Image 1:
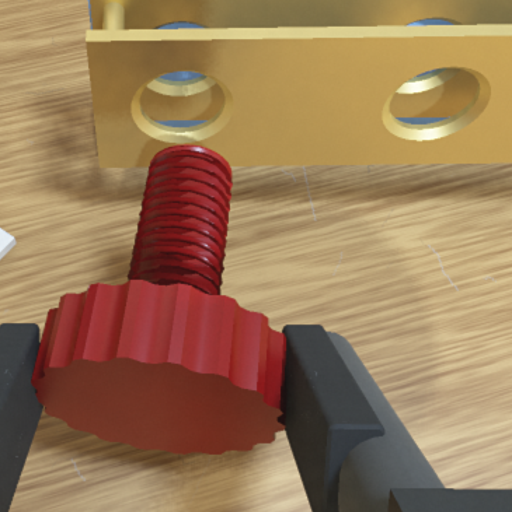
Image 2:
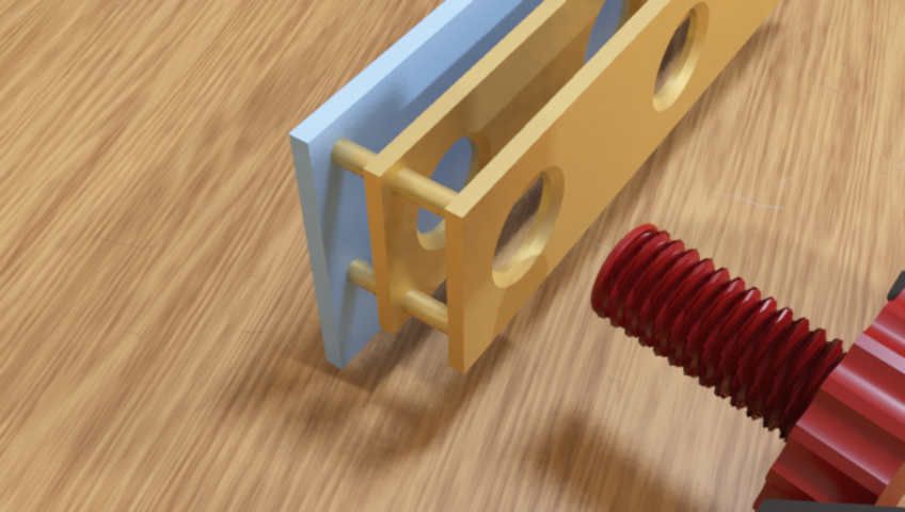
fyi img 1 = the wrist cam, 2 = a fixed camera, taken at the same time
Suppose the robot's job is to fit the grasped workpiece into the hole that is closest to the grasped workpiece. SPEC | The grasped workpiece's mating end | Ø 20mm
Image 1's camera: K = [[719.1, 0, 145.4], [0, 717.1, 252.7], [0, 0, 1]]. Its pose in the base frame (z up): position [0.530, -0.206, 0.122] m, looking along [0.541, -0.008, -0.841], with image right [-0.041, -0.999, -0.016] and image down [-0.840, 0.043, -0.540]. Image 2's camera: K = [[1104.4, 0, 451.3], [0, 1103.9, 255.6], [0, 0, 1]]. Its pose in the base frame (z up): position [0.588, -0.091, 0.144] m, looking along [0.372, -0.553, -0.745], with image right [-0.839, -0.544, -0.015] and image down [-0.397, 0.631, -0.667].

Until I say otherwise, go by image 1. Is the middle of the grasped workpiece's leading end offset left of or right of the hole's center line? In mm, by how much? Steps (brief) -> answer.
Tip at [190, 170], hole at [182, 108]
Gap along the axis ≈ 19.0 mm
Pushed straight in, it lands at [188, 110]
Its miss has a component of 5.8 px right
Scale that way ≈ 4.09 px/mm
Offset = 5.8 / 4.09 = 1.4 mm
Answer: right, 1.4 mm
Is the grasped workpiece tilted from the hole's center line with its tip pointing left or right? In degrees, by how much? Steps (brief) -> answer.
Tip at [190, 170]
50 mm back along its center line: [161, 369]
If it were straight, that would be at [200, 371]
The difference has a component of 38.4 px left
At about 5.17 px/mm, that's 38.4 / 5.17 = 7.4 mm
Its tail end leans asin(7.4 / 50) = 9° that way, so its tip points right
Answer: right, 9°
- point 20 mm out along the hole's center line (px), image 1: [184, 172]
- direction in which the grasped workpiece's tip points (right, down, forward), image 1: [0.15, -0.84, 0.53]
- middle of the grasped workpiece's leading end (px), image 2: [622, 267]
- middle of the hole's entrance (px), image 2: [529, 227]
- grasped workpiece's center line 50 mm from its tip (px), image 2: [868, 427]
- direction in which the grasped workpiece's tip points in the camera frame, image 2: [-0.72, -0.51, 0.47]
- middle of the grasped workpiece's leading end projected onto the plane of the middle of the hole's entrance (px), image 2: [533, 224]
